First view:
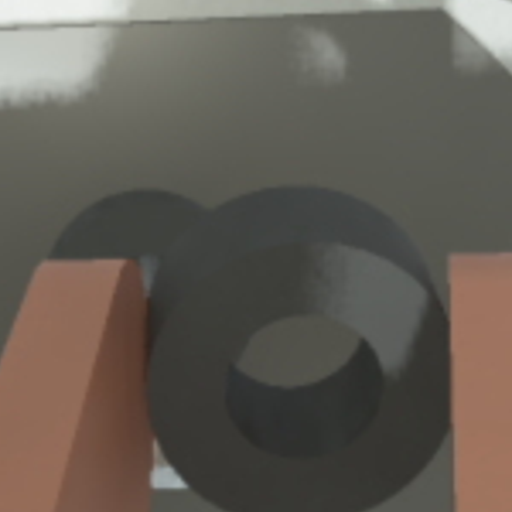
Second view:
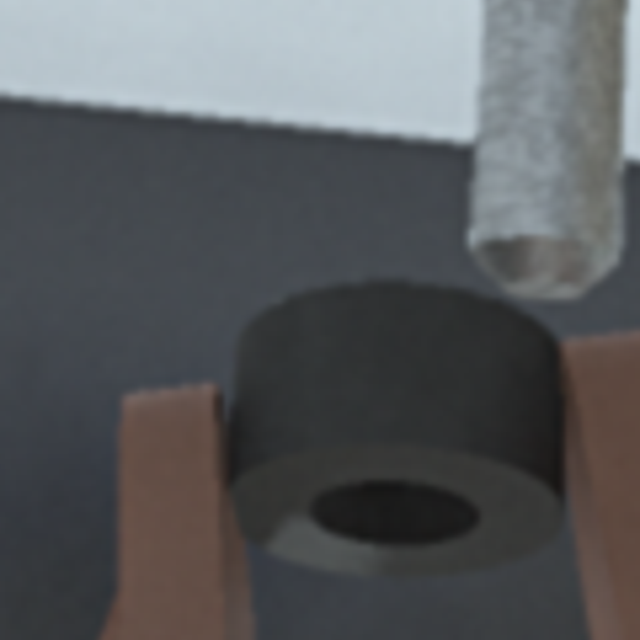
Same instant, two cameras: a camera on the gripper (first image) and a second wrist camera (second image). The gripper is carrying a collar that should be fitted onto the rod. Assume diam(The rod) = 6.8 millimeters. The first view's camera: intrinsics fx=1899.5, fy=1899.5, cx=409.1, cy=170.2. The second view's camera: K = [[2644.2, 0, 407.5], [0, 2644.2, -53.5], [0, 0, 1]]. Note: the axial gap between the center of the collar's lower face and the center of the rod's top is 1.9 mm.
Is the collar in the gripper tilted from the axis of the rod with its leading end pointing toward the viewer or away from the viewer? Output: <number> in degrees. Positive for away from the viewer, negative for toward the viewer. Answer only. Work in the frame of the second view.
13
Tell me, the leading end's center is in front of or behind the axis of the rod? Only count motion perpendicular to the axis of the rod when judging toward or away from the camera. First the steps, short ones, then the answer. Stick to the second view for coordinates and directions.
The second view: leading end at (400, 353), rod at (543, 289)
The first view: leading end at (291, 320), rod at (171, 436)
Let g be the gap along the axis, d the offset away from the second view's camera, and s the offset to the right in the second view
s ≈ -6.4 mm
In the second view it looks 3.3 mm out along the axis: 0.97 g + 0.24 d + 0.01 s = 3.3
In the first view it looks -4.8 mm out along the axis: 0.26 g - 0.96 d - 0.14 s = -4.8
Solving: g = 1.9 mm, d = 6.4 mm
Answer: behind
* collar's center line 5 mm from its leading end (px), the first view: (299, 361)
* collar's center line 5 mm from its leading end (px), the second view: (396, 452)
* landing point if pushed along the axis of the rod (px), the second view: (402, 314)
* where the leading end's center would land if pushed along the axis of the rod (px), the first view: (287, 313)
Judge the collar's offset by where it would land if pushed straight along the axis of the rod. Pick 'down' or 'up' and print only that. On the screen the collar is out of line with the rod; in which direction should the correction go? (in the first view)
down
